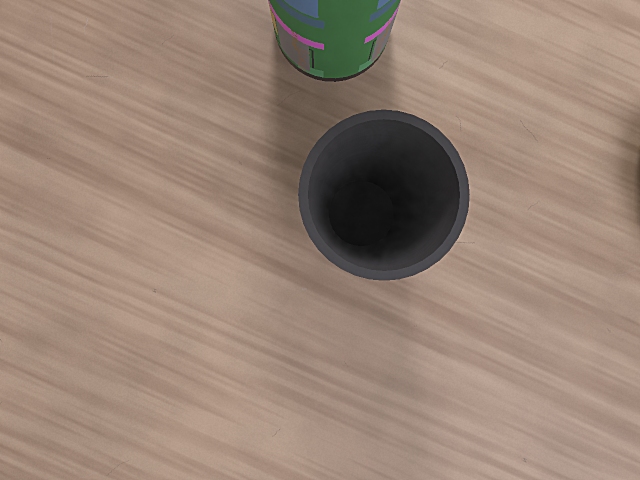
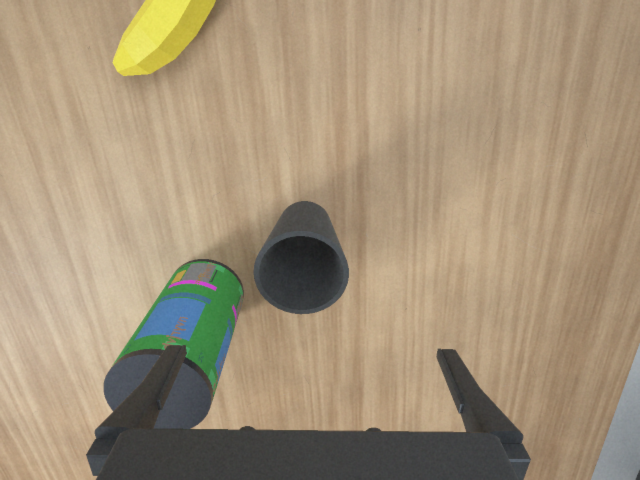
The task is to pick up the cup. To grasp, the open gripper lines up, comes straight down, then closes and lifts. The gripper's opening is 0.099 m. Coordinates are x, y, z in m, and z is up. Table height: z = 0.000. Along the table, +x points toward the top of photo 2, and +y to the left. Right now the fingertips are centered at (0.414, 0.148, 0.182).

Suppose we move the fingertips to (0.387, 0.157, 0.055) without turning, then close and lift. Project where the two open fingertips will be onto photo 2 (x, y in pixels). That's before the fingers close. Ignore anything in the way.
(232, 260) and (371, 263)

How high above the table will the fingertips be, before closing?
0.055 m

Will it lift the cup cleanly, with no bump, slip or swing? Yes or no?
Yes

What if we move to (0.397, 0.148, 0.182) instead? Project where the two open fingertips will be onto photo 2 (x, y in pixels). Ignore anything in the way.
(192, 382) and (431, 385)

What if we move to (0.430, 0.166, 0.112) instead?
(187, 238) and (371, 241)

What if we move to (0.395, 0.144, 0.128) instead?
(229, 310) and (412, 313)

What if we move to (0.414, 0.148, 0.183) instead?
(185, 351) and (437, 354)
